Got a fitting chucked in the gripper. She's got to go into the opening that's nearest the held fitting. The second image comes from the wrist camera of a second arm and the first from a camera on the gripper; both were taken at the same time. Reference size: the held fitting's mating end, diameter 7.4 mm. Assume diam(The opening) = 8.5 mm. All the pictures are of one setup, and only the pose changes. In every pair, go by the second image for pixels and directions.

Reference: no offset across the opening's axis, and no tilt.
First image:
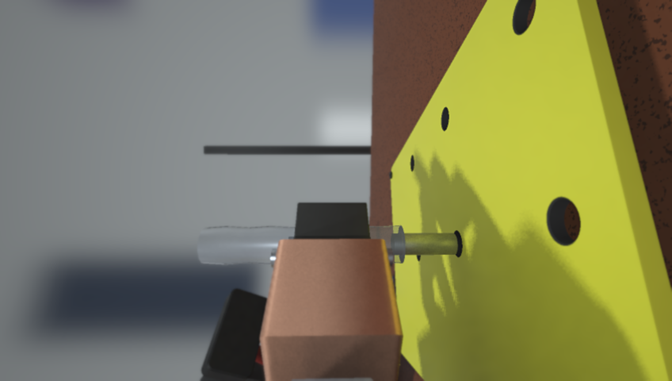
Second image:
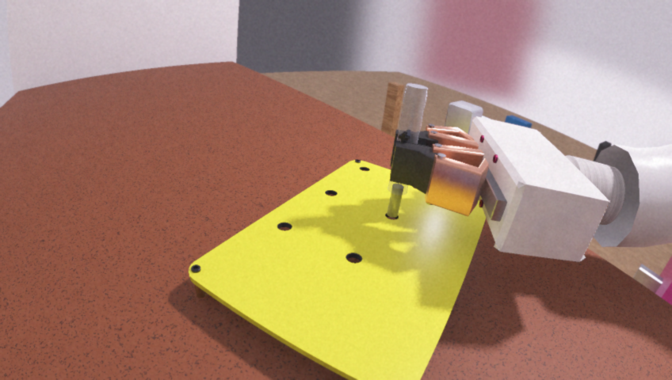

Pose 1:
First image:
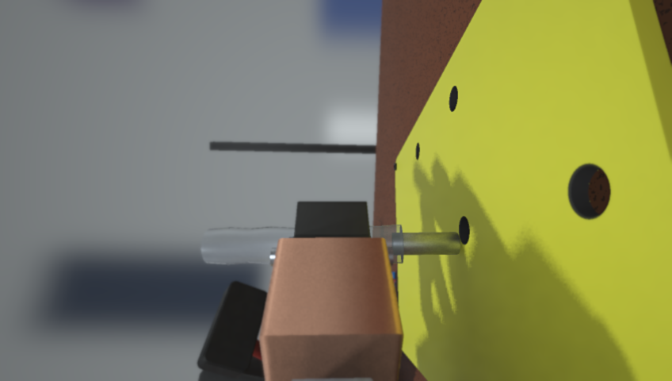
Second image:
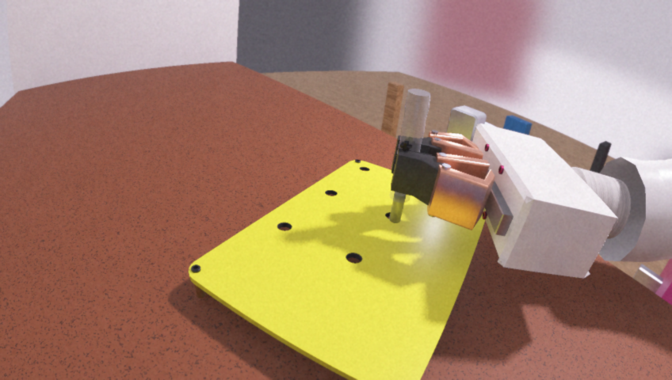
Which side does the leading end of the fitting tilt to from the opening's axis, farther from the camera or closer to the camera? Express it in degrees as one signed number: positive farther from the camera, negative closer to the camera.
6
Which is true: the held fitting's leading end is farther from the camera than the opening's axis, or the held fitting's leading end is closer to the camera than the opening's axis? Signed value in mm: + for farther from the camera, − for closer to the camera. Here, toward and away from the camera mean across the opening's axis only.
-5.4
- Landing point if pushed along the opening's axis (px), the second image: [394, 220]

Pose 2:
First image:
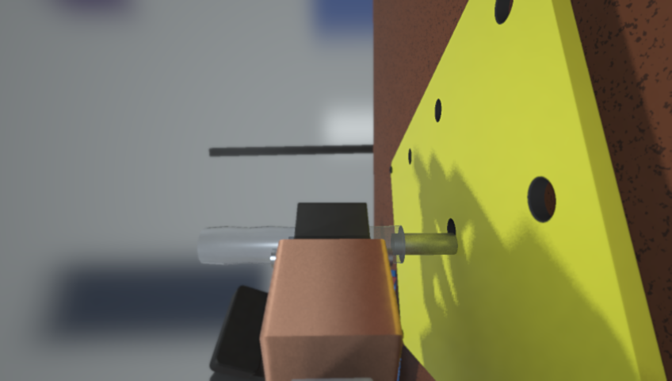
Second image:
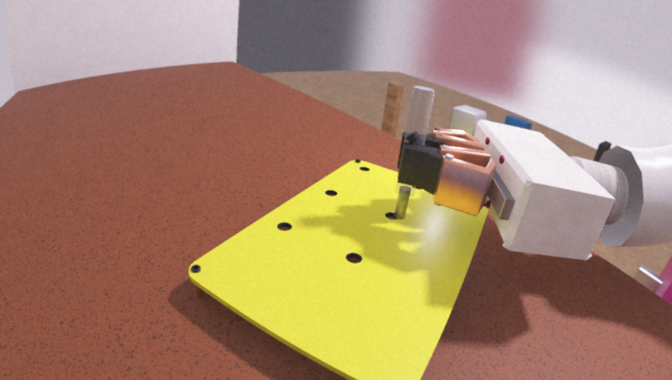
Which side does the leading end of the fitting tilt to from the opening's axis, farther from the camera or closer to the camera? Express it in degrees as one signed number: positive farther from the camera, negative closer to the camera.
-1
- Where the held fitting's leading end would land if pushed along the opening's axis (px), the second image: [399, 217]

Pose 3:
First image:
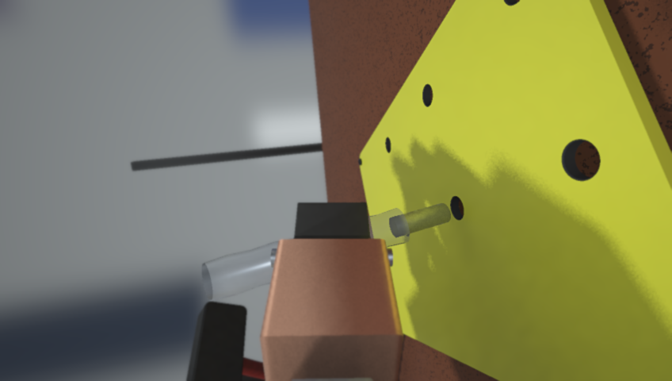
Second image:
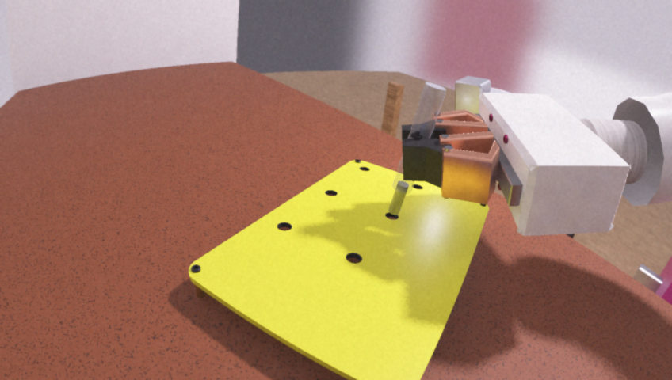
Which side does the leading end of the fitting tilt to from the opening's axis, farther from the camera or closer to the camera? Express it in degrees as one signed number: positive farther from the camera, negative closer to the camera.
2
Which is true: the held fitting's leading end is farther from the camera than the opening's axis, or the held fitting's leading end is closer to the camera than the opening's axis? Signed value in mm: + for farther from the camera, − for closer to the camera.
-1.3
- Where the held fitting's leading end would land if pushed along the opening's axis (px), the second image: [392, 217]

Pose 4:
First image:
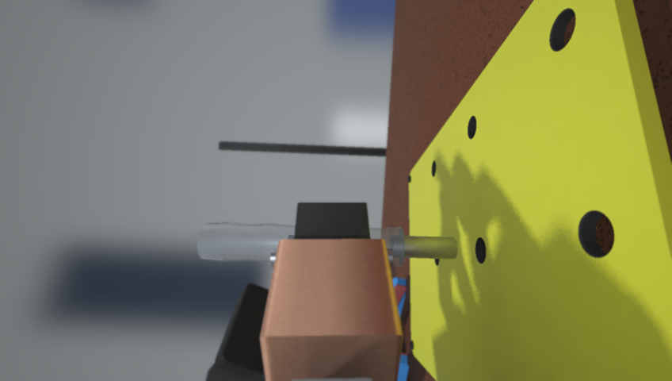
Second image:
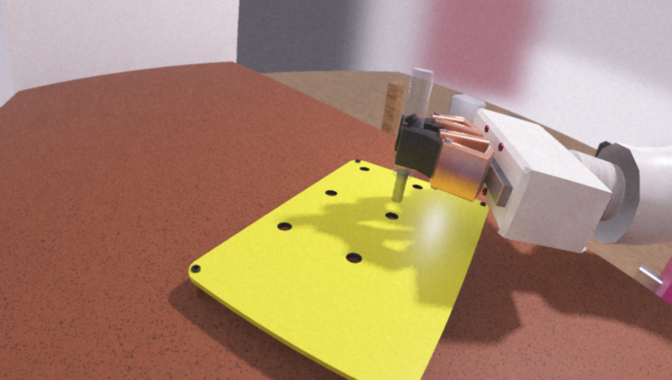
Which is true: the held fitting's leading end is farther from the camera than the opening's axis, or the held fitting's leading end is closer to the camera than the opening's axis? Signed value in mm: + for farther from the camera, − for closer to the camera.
3.4
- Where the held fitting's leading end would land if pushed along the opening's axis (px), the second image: [393, 213]

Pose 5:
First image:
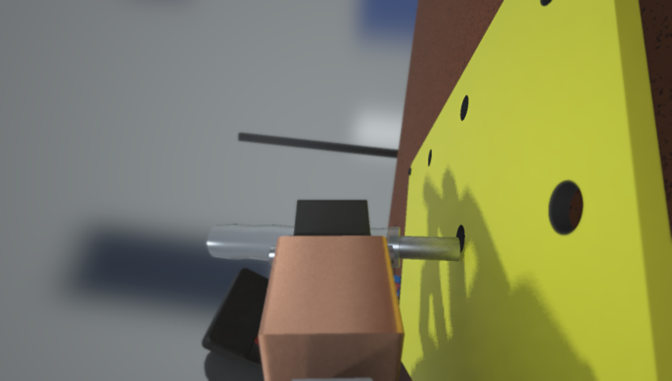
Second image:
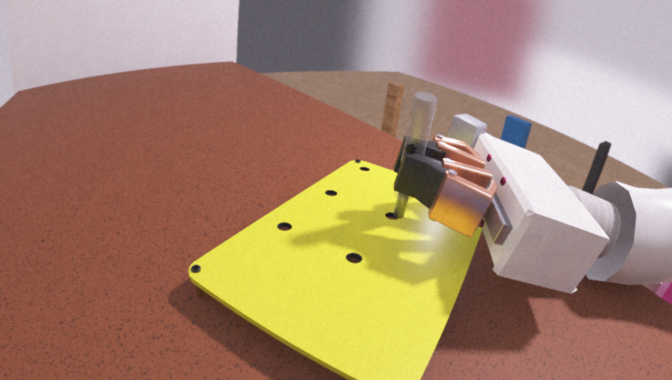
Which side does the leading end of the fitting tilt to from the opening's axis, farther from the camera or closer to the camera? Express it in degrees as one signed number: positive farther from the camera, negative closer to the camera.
12
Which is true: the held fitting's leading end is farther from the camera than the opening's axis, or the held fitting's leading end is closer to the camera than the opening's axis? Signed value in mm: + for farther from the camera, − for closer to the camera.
1.3
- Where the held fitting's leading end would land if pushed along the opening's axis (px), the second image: [398, 216]
